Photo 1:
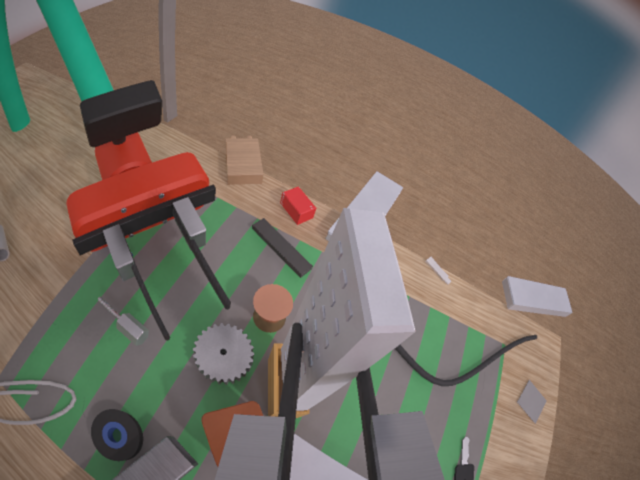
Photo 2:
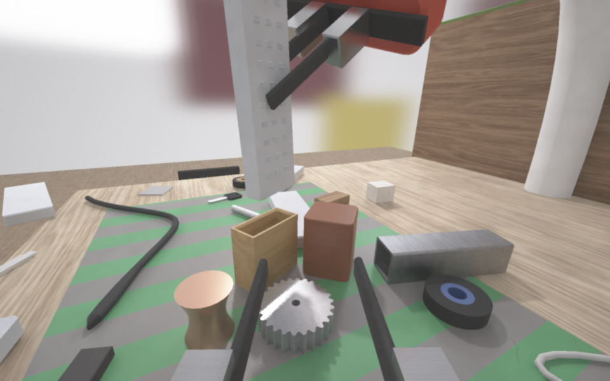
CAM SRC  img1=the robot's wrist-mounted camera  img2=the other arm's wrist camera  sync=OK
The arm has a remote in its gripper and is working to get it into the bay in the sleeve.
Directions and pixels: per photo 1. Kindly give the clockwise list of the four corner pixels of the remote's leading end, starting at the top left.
(283, 351), (299, 351), (304, 408), (286, 408)

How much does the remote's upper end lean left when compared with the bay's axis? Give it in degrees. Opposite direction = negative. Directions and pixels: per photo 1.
-1

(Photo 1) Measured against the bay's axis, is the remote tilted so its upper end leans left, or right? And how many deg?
Right, 1°

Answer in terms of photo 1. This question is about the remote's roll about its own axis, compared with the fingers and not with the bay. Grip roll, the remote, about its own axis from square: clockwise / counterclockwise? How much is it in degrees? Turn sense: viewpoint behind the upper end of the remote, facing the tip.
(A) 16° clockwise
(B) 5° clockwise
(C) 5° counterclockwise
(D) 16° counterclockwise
C

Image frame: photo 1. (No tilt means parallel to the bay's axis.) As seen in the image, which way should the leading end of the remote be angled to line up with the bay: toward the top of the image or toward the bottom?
top

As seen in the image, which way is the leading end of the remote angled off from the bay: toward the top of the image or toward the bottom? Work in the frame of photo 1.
bottom

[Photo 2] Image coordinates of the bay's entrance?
(266, 220)

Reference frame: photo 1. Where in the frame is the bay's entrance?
(291, 378)

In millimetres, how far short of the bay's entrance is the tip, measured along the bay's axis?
24.2 mm

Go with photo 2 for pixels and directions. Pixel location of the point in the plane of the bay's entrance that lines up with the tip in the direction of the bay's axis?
(272, 219)

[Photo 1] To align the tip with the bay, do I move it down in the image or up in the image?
Up

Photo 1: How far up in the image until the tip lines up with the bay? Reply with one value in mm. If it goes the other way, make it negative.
5.3

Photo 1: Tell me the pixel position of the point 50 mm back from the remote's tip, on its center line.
(310, 356)

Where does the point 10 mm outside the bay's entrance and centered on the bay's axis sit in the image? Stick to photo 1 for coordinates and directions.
(293, 375)

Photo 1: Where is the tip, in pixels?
(293, 379)

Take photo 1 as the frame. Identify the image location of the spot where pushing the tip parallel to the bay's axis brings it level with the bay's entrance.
(287, 385)

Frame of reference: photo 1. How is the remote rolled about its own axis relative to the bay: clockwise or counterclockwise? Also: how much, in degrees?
Counterclockwise, 2°

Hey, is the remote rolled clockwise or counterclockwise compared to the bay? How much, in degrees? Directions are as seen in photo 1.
Counterclockwise, 2°

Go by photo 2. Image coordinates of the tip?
(272, 191)

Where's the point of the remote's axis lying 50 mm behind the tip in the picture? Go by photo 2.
(267, 126)
